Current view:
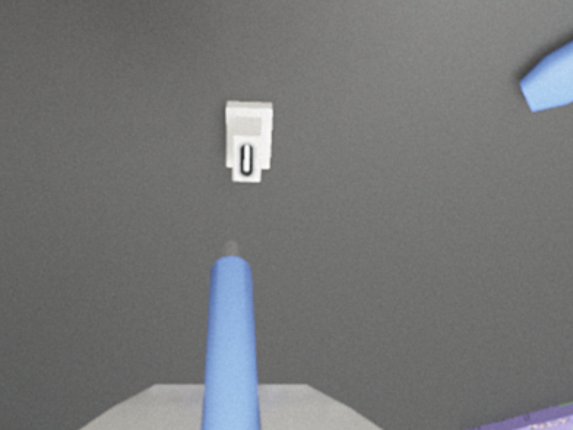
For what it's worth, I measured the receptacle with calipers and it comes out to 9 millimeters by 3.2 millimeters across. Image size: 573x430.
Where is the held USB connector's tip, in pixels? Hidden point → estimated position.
(230, 262)

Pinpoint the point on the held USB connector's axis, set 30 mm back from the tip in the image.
(230, 396)

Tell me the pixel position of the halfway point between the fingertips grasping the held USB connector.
(230, 396)

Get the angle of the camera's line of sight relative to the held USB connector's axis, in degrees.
32°

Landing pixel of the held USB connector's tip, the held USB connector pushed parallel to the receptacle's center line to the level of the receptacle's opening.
(246, 109)

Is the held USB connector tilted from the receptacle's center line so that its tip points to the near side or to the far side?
far side

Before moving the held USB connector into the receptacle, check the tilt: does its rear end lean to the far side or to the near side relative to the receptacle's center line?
near side

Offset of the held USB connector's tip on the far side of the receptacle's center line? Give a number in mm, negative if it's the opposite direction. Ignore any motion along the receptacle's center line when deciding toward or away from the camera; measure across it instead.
-12.6

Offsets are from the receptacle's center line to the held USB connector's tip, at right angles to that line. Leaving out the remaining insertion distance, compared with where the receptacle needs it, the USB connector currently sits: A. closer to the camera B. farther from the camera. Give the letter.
A

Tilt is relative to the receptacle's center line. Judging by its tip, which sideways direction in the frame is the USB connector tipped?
Left

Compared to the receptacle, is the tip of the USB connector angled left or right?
Left.

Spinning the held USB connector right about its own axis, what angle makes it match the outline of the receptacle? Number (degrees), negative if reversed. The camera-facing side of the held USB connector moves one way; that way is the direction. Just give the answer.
0
